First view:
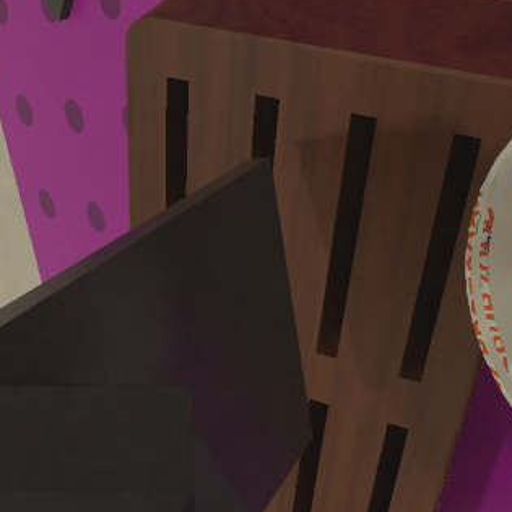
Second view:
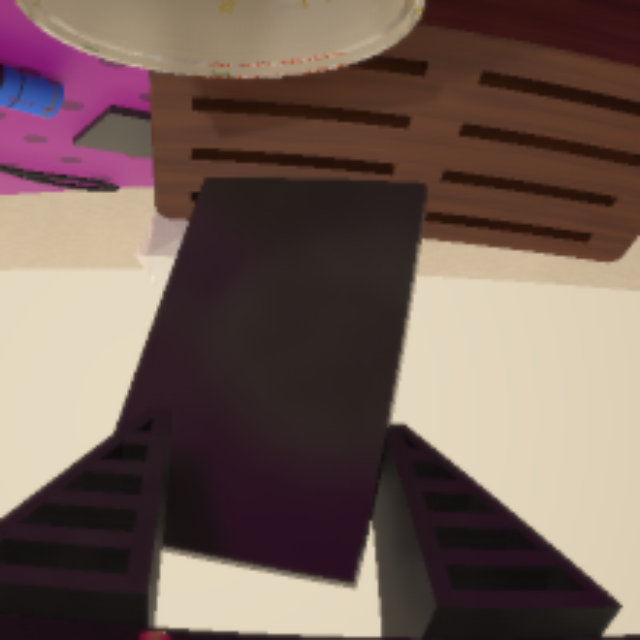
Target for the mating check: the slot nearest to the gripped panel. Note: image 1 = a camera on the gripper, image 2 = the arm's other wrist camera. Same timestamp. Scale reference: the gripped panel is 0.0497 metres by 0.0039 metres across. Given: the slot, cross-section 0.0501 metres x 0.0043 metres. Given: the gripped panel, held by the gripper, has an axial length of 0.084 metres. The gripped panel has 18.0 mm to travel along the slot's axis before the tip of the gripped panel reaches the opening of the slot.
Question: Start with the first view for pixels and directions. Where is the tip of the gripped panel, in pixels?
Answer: (282, 305)
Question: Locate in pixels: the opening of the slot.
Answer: (343, 247)
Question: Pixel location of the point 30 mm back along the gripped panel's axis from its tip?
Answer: (212, 378)
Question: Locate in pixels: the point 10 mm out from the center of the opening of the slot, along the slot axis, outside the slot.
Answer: (325, 276)
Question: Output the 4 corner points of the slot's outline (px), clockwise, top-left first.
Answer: (351, 113), (377, 118), (336, 358), (315, 352)
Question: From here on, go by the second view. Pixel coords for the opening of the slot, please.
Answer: (302, 111)
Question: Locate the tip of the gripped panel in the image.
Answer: (313, 184)
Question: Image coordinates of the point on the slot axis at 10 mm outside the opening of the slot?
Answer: (304, 142)
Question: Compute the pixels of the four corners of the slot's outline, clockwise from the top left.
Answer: (191, 97), (412, 116), (408, 129), (191, 110)
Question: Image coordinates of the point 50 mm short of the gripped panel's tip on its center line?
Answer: (260, 383)
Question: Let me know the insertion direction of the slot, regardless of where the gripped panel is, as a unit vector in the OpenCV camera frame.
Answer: [0.07, -0.91, 0.41]
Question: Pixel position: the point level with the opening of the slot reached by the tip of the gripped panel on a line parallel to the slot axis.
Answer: (310, 127)
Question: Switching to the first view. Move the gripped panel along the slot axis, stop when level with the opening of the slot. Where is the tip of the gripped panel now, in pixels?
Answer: (316, 252)
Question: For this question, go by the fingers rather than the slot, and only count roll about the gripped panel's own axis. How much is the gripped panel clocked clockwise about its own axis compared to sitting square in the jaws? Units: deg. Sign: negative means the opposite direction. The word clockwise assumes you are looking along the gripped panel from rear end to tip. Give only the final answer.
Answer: -19
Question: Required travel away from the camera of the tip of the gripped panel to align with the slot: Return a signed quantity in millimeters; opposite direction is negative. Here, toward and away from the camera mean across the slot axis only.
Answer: -3.7
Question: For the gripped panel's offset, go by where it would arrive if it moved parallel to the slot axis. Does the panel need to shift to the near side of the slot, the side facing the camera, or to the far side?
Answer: near
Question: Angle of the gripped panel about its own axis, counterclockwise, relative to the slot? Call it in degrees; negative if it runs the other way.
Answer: 19
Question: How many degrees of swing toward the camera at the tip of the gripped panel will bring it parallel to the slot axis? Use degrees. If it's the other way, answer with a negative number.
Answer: 11
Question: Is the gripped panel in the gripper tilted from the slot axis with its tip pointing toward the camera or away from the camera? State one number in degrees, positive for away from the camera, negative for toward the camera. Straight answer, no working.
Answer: 11
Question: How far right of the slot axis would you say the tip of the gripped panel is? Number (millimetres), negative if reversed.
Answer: -3.7
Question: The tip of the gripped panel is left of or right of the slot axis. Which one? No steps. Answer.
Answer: Left
